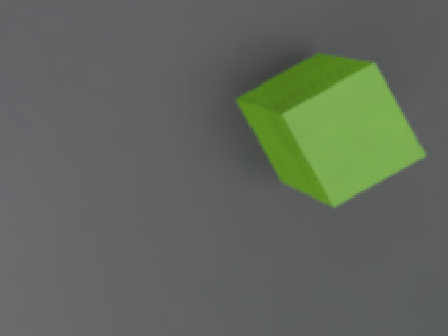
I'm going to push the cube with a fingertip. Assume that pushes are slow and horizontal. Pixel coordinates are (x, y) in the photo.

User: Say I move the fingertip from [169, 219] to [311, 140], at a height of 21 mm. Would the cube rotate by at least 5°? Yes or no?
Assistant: No
